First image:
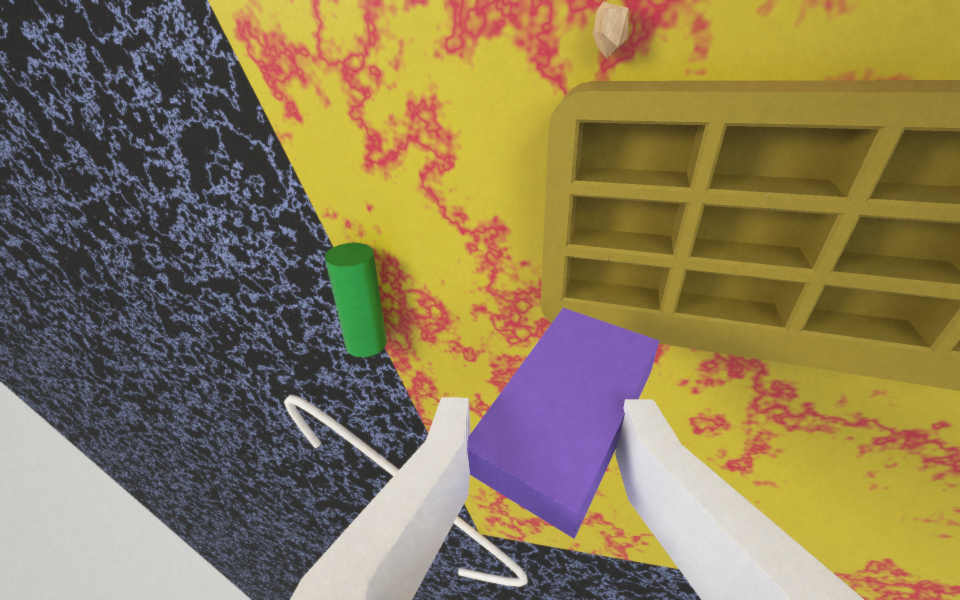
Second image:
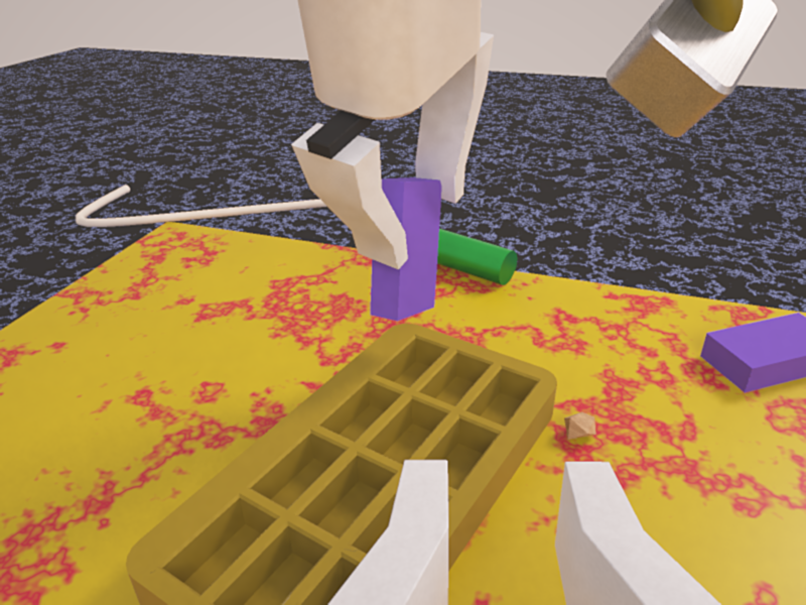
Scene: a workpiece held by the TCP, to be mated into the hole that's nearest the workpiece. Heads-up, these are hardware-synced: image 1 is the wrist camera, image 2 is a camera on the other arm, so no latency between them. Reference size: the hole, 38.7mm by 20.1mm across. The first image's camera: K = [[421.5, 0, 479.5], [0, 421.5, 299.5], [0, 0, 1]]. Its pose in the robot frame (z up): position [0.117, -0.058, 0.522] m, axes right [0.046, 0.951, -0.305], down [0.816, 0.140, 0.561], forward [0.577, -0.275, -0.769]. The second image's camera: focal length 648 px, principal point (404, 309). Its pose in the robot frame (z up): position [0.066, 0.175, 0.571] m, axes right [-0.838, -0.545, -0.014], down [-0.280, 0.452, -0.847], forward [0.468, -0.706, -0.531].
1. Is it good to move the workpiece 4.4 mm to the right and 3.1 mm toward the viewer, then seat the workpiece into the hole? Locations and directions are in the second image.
Not yet. Tilt the workpiece's back end 4° to the left and 17° toward the viewer, pivoting on its tip. Then make that move, and push it straight in.

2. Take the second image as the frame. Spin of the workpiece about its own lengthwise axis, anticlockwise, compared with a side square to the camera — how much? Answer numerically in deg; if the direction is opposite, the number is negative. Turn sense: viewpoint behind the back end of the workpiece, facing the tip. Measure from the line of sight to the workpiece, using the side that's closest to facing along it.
-32
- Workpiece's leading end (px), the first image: (606, 338)
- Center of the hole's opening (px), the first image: (613, 285)
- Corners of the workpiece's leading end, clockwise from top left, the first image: (563, 307), (659, 340), (651, 371), (561, 337)
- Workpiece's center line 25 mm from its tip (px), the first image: (577, 387)
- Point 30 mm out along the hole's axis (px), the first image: (608, 330)
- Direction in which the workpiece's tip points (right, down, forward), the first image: [0.55, -0.58, 0.59]
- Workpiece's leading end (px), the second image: (403, 311)
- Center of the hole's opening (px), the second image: (412, 359)
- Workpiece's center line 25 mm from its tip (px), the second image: (405, 262)
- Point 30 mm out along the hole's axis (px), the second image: (411, 311)
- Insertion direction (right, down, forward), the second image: [0.01, 0.85, 0.53]
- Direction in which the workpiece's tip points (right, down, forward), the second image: [-0.05, 0.97, 0.26]
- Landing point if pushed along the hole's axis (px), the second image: (403, 356)
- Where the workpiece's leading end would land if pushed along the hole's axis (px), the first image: (611, 295)

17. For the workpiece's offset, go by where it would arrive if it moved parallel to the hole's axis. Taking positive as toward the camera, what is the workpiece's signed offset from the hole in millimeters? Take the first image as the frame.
-5.3 mm

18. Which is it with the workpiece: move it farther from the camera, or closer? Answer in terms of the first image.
Move it closer to the camera, 5.3 mm.

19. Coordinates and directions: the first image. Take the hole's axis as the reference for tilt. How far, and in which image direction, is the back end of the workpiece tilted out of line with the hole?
17° to the left

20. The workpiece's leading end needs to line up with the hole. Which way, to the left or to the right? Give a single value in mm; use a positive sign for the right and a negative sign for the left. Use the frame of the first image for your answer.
+0.4
